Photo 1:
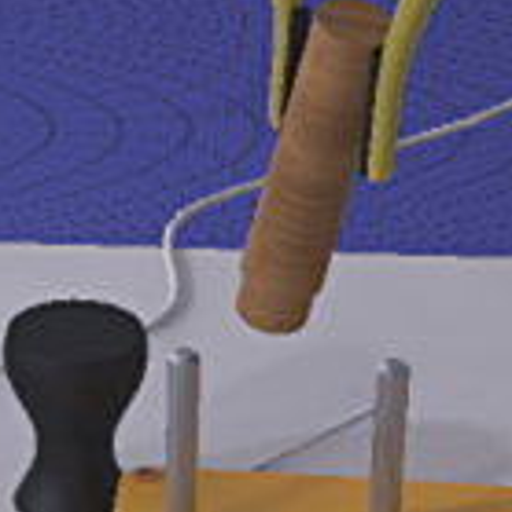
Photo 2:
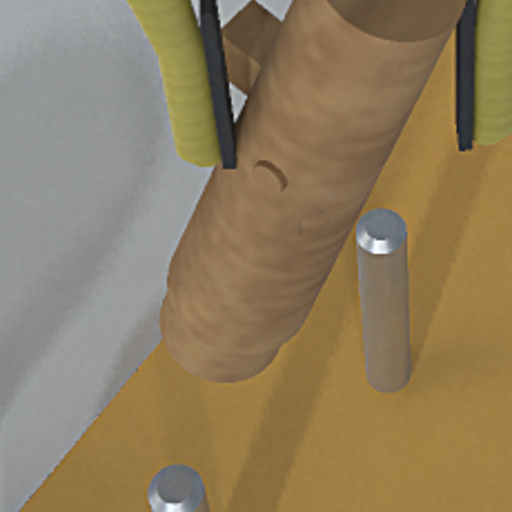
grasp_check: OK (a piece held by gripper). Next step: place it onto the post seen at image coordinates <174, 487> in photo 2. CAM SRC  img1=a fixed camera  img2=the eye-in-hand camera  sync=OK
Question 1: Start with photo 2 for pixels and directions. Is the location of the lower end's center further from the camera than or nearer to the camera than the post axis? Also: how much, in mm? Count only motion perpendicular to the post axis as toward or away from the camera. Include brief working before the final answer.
Photo 2: lower end at (221, 324), post at (174, 487)
Photo 1: lower end at (271, 310), post at (185, 352)
Let g be the gap along the axis, d the offset away from photo 2's camera, and s the offset to the right in photo 2
s ≈ 9.6 mm
In photo 2 it looks 16.0 mm out along the axis: 0.38 g + 0.92 d - 0.05 s = 16.0
In photo 1 it looks 8.8 mm out along the axis: 0.88 g + 0.35 d - 0.31 s = 8.8
Solving: g = 7.5 mm, d = 14.8 mm
Final answer: 14.8 mm further
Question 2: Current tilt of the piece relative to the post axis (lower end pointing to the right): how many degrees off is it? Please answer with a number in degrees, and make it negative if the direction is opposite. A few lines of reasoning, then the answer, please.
Lower end at (221, 324)
50 mm back along its center line: (328, 105)
If it were straight, that would be at (175, 99)
The difference has a component of 147.0 px to the right
At about 10.13 px/mm, that's 147.0 / 10.13 = 14.5 mm
Its top leans asin(14.5 / 50) = 17° that way, so its lower end points to the left
Final answer: -17
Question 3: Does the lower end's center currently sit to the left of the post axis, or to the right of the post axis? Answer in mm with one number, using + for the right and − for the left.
9.6
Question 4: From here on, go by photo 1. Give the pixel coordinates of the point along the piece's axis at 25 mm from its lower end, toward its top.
(298, 217)
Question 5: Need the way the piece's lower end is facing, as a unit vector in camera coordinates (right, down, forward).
[-0.13, 0.72, 0.68]
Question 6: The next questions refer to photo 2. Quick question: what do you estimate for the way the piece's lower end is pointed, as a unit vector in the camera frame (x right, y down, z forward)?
[-0.30, 0.60, 0.74]
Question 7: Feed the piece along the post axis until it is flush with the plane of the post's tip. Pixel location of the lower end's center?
(226, 352)
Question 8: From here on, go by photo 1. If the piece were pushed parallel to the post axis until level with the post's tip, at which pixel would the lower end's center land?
(270, 343)
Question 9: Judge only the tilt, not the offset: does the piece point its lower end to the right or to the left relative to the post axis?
left
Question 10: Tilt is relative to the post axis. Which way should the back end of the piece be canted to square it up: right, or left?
It should be canted left.
